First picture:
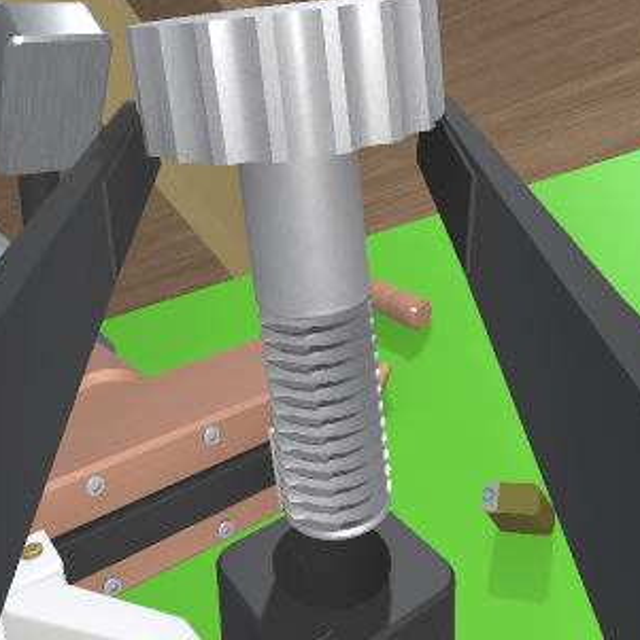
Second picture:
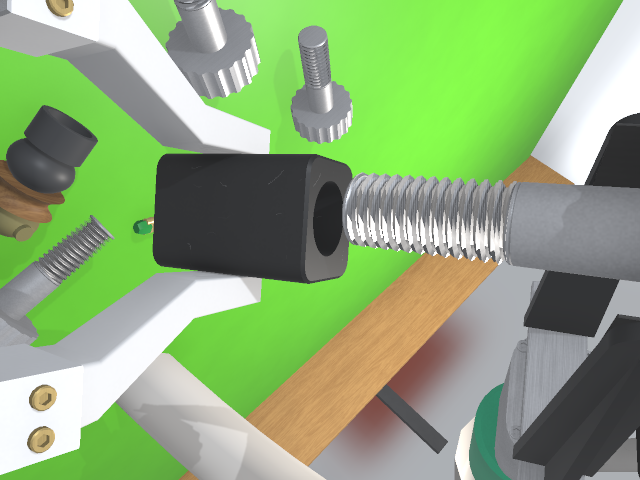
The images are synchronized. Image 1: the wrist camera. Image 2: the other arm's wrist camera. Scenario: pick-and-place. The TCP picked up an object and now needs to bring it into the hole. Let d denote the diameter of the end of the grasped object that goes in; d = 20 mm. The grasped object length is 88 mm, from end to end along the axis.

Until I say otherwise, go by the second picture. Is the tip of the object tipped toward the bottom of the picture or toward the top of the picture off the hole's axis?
up
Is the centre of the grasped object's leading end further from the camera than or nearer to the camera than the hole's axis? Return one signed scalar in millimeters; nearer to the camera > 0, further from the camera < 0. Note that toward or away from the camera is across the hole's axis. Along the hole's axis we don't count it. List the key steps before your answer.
The second picture: tip at (357, 209), hole at (329, 218)
The first picture: tip at (337, 502), hole at (331, 559)
Let g be the gap along the axis, d the offset away from the second picture's camera, and s the offset downward in the second picture
s ≈ -3.0 mm
In the second picture it looks 7.4 mm out along the axis: 0.92 g + 0.4 d = 7.4
In the first picture it looks 8.7 mm out along the axis: 0.73 g - 0.55 d - 0.41 s = 8.7
Solving: g = 8.8 mm, d = -1.8 mm
So: 1.8
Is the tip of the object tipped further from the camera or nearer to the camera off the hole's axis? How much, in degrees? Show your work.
If it were straight, the object would be seen about 69° from end-on
It's seen about 65° from end-on
Its back end leans 69 - 65 = 4° nearer to the camera, so its tip points further from the camera
So: further, 4°
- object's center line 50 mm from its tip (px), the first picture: (306, 236)
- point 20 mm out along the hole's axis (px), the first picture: (328, 461)
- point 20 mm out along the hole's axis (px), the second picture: (399, 223)
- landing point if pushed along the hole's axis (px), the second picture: (327, 207)
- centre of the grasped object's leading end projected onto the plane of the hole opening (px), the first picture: (338, 544)
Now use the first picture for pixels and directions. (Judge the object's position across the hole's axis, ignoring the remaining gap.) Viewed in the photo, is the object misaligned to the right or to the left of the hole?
Right
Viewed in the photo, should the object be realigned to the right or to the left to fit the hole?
Left
